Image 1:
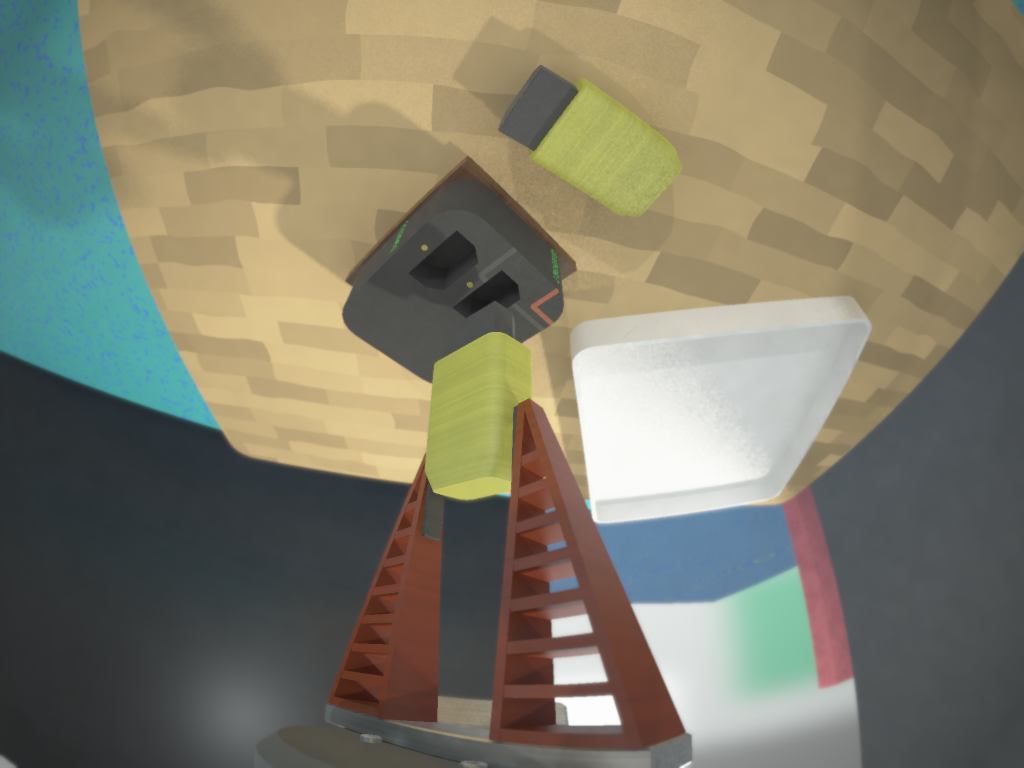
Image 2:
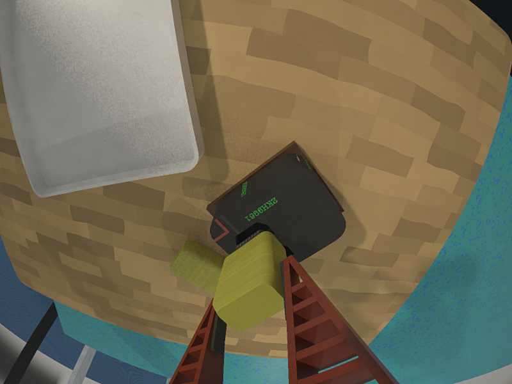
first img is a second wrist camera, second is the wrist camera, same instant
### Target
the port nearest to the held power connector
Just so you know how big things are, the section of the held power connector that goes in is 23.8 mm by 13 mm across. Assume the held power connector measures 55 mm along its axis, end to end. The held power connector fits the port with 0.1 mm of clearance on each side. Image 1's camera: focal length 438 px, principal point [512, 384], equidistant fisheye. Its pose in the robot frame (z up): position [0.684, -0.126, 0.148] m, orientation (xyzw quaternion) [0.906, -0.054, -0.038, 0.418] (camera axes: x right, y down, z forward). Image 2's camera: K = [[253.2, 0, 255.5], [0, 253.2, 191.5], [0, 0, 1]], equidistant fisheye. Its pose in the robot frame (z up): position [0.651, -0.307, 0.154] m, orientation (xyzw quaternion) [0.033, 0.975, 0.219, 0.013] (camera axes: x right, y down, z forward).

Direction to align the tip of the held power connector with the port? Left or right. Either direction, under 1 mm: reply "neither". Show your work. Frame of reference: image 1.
Leading end at [482, 325], port at [489, 300]
Gap along the axis ≈ 11.0 mm
Pushed straight in, it lands at [485, 304]
Its miss has a component of 3.9 px left
Scale that way ≈ 2.89 px/mm
Offset = 3.9 / 2.89 = 1.3 mm
Answer: Right

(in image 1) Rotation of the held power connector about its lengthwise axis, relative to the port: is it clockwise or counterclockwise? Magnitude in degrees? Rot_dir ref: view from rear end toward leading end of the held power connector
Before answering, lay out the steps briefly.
Across its leading end, its midline runs from [468, 316] to [496, 333]
Matched to the port, that would run from [468, 316] to [496, 333]
So it's rolled about 0°
Answer: 0°

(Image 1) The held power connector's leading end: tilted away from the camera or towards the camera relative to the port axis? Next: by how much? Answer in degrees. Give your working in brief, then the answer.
If it were straight, the held power connector would be seen about 42° from end-on
It's seen about 54° from end-on
Its rear end leans 54 - 42 = 12° away from the camera, so its leading end points towards the camera
Answer: Towards, 12°

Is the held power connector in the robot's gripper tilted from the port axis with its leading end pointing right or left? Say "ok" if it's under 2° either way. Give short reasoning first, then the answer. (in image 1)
Leading end at [482, 325]
50 mm back along its center line: [477, 472]
If it were straight, that would be at [469, 457]
The difference has a component of 8.7 px right
At about 3.76 px/mm, that's 8.7 / 3.76 = 2.3 mm
Its rear end leans asin(2.3 / 50) = 3° that way, so its leading end points left
Answer: Left

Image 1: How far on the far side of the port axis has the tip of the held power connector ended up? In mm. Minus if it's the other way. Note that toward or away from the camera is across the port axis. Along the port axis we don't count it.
1.7

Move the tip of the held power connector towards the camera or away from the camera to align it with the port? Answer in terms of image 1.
Towards

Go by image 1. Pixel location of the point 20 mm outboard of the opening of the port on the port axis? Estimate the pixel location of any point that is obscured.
[485, 340]

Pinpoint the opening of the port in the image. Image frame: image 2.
[252, 236]

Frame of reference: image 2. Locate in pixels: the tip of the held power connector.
[255, 246]

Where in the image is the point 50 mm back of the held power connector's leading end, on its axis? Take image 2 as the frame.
[251, 301]

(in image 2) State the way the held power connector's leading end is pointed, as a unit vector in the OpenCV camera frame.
[0.02, -0.24, 0.97]

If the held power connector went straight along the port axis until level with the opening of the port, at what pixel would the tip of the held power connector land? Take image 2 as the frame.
[255, 234]

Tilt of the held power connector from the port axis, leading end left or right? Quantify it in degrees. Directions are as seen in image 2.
Right, 1°

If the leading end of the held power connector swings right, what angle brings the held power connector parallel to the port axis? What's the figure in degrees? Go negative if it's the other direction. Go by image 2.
-1
